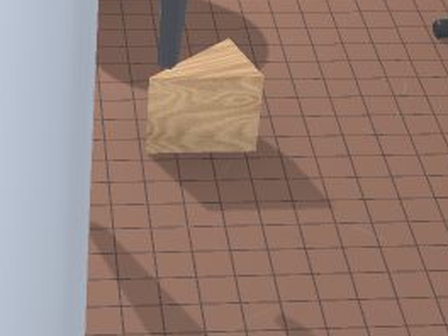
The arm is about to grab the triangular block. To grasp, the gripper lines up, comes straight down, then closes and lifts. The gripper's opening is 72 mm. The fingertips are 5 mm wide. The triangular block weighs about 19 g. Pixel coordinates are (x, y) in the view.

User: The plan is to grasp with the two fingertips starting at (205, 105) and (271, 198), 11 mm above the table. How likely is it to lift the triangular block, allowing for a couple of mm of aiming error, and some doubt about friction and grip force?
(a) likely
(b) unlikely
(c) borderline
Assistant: b
